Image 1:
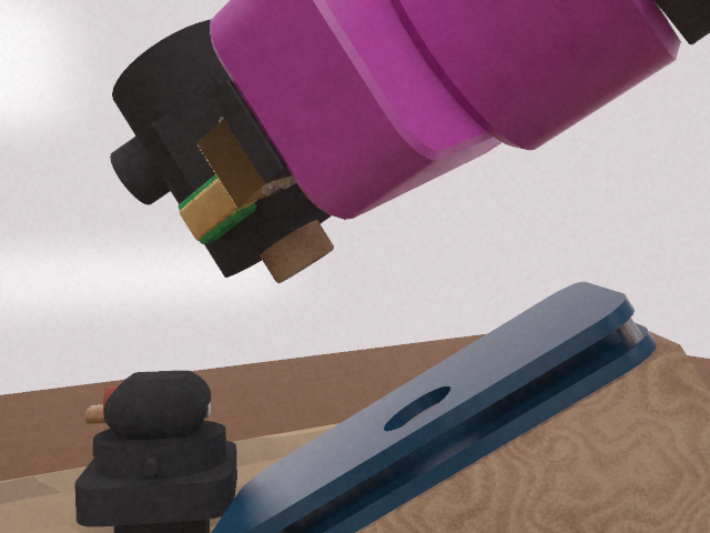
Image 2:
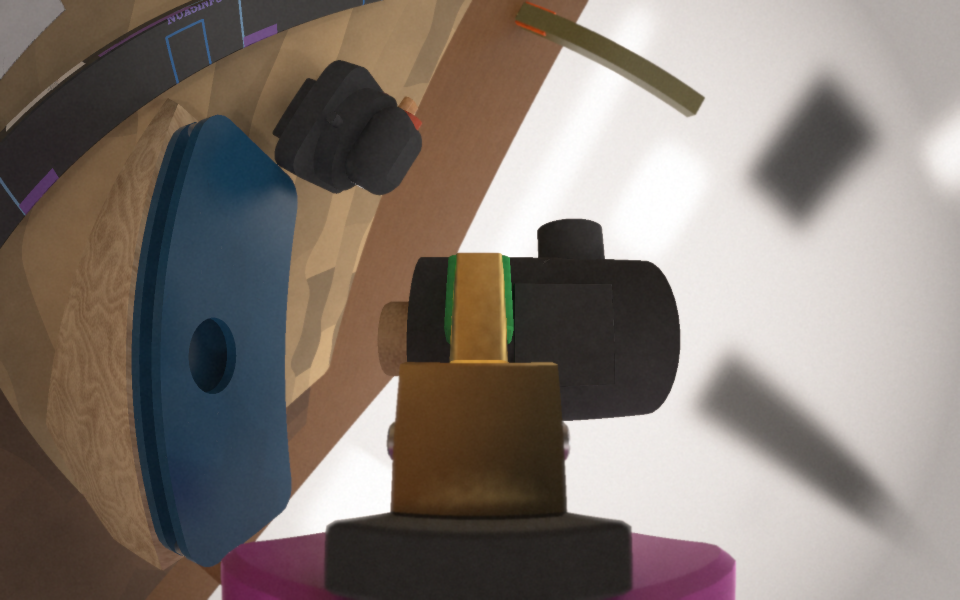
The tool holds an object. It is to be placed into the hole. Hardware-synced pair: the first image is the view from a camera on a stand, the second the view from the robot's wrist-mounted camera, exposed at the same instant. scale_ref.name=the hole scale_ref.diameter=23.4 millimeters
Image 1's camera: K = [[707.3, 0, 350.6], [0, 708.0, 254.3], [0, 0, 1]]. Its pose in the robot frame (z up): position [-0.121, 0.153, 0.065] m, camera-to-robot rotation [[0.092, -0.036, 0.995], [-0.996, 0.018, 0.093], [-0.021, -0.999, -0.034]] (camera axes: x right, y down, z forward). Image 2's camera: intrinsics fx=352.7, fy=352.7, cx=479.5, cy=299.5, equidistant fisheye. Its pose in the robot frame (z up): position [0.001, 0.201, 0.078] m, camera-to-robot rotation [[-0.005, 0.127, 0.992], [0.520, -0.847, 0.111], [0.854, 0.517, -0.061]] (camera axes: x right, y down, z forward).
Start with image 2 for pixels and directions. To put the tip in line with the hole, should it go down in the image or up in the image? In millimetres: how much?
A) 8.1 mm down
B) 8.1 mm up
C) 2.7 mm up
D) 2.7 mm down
A
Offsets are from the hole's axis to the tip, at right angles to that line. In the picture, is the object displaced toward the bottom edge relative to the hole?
No
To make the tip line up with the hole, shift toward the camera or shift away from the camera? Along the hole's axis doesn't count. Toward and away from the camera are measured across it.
toward
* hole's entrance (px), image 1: (417,408)
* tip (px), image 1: (306,266)
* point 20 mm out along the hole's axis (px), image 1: (380,350)
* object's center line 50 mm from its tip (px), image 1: (223,134)
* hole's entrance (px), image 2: (214,356)
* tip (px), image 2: (387,338)
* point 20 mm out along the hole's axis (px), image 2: (263,360)
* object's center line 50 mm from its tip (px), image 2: (558,339)
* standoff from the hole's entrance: 53.6 mm
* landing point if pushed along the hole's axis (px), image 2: (241,333)
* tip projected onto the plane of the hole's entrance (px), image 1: (396,409)
